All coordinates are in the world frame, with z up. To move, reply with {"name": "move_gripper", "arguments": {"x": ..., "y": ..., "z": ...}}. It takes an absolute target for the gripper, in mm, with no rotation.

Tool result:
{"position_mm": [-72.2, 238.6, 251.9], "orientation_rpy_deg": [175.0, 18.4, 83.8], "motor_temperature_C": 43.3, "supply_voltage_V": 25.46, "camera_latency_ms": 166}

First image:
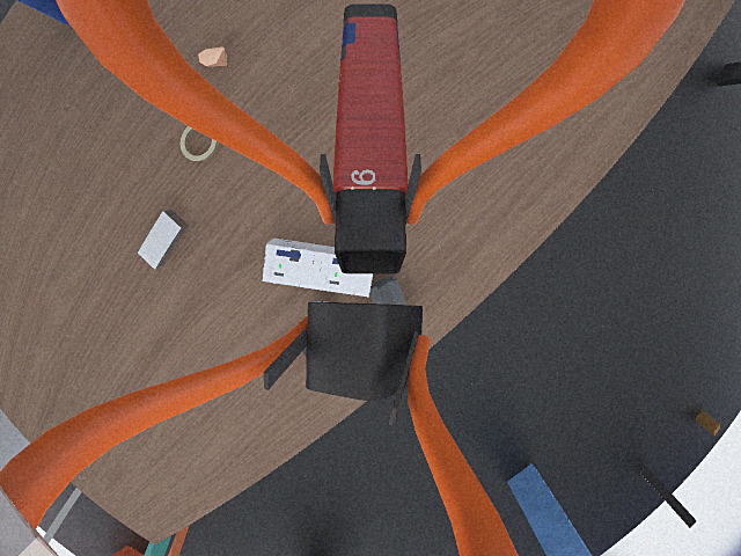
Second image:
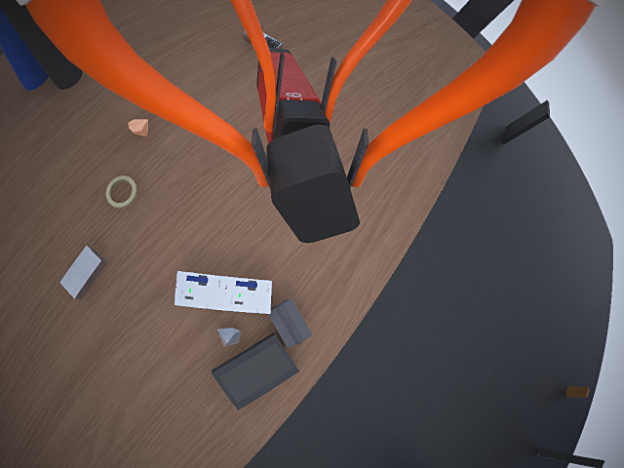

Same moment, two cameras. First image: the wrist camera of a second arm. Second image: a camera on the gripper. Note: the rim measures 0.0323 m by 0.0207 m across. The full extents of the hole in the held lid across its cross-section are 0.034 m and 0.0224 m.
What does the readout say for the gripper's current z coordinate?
251.9 mm
